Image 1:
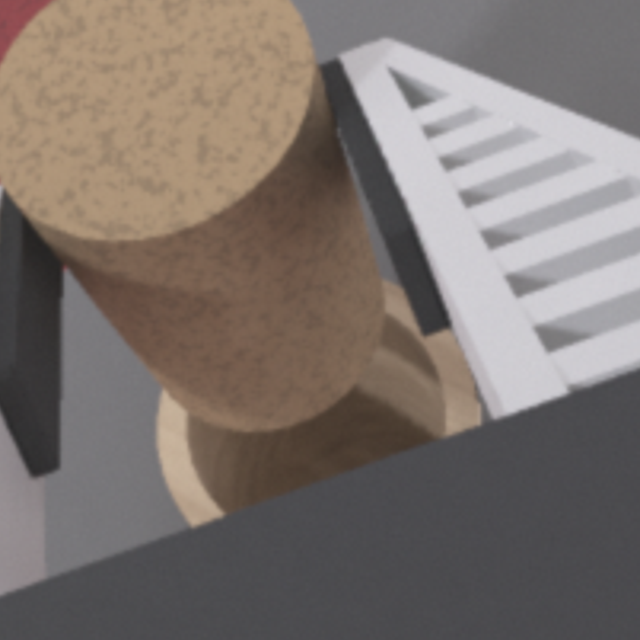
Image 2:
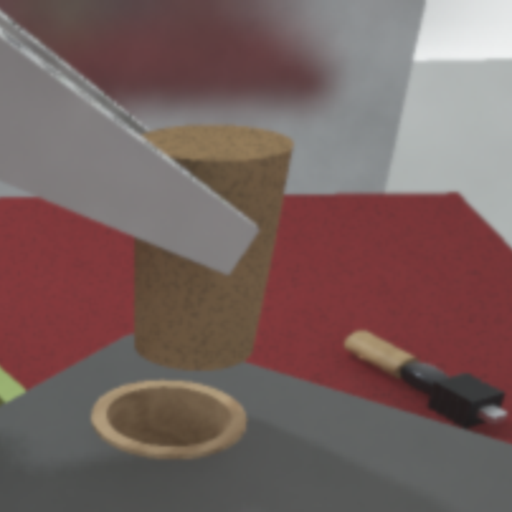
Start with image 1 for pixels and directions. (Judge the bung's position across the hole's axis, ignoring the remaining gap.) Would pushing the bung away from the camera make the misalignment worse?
Yes
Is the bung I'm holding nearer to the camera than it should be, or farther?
It's farther than it should be.
